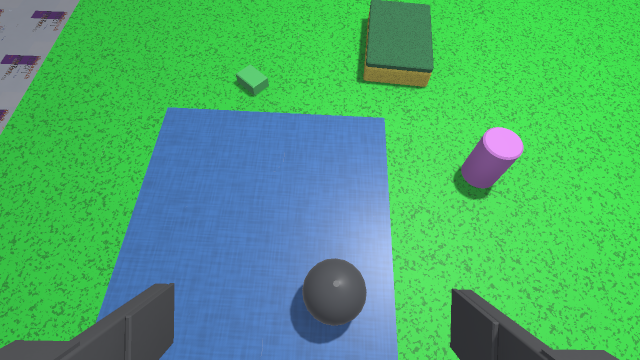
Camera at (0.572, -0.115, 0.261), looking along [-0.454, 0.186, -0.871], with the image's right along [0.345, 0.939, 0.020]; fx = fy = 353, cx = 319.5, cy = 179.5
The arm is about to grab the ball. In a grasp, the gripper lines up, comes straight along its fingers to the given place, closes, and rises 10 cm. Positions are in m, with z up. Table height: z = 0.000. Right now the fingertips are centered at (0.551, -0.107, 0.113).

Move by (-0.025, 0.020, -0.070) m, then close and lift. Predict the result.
It slips out as the fingers close.

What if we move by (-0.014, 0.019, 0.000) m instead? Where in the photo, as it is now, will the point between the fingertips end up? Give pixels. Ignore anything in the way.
(345, 266)
